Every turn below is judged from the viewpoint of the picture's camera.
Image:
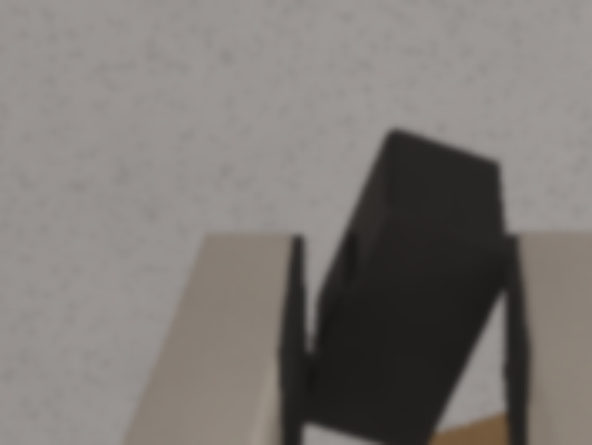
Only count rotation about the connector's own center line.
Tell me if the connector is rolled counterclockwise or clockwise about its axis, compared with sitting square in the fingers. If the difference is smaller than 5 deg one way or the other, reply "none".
Clockwise
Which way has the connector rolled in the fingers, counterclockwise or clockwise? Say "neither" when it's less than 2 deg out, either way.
Clockwise
